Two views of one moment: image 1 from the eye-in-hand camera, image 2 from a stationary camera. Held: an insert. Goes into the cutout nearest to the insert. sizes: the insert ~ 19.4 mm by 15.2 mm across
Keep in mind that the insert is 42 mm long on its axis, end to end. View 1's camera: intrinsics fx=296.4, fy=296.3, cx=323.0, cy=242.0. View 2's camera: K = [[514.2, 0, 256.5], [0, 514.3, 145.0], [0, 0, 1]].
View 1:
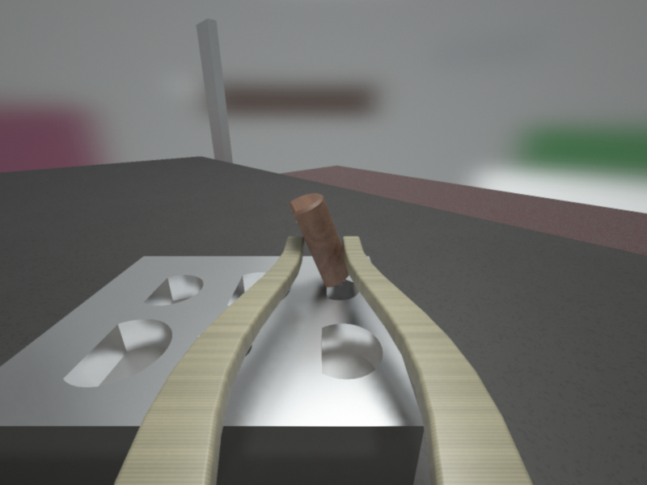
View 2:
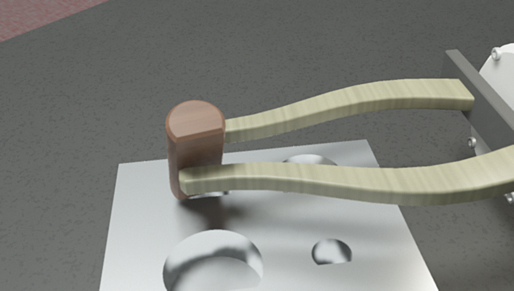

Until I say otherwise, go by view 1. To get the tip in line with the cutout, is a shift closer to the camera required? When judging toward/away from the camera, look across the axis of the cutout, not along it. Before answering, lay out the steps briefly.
View 1: tip at (333, 276), cutout at (338, 288)
View 2: tip at (195, 184), cutout at (208, 186)
Let g be the gap along the axis, d the offset away from view 1's camera, and s the offset to the right in view 1
s ≈ -2.9 mm
In view 1 it looks 6.2 mm out along the axis: 0.85 g + 0.53 d + 0.01 s = 6.2
In view 2 it looks -4.9 mm across the axis (right is positive): -1.0 d + 0.09 s = -4.9
Solving: g = 4.4 mm, d = 4.6 mm
Answer: Yes
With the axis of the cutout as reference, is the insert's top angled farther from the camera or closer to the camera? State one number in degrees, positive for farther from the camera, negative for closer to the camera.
-7
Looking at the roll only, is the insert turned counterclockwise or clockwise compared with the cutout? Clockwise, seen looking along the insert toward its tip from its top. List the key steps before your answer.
Across its tip, its midline runs from (321, 281) to (344, 270)
Matched to the cutout, that would run from (321, 279) to (345, 272)
So it's rolled about 13° counterclockwise
Answer: Counterclockwise
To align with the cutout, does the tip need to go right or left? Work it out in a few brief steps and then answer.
Tip at (333, 276), cutout at (338, 288)
Gap along the axis ≈ 4.4 mm
Pushed straight in, it lands at (332, 283)
Its miss has a component of 5.9 px left
Scale that way ≈ 2.01 px/mm
Offset = 5.9 / 2.01 = 2.9 mm
Answer: Right
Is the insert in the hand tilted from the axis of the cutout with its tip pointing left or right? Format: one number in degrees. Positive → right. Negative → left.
+19
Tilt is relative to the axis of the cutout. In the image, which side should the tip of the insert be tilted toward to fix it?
Left
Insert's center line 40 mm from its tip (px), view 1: (303, 205)
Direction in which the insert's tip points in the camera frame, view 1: [0.34, 0.82, 0.46]
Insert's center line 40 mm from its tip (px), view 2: (195, 124)
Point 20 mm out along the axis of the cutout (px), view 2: (203, 147)
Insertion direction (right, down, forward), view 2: [0.04, 0.79, 0.61]
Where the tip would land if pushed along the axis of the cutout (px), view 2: (196, 192)
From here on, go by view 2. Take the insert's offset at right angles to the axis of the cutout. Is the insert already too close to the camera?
Yes
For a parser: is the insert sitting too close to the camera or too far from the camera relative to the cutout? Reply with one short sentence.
It is too close to the camera.
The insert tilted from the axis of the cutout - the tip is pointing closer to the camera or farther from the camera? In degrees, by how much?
Farther, 20°
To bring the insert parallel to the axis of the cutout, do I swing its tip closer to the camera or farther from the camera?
Closer
